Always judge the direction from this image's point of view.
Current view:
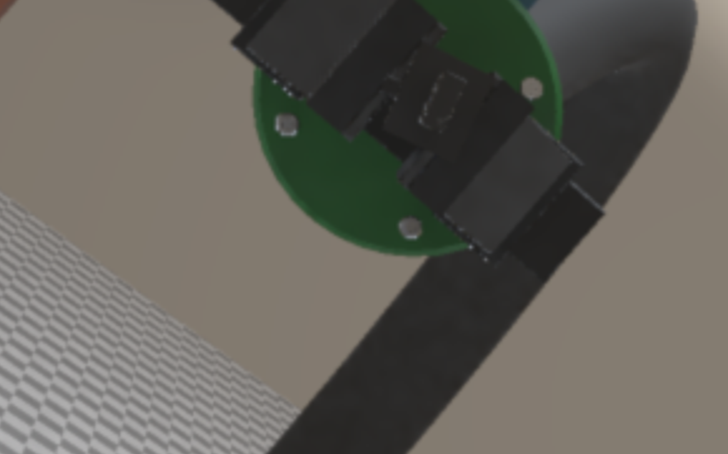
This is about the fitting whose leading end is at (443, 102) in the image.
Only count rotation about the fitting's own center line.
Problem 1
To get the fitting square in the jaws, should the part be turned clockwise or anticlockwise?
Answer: clockwise
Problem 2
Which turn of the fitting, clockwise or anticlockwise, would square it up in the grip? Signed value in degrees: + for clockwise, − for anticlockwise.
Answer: +16
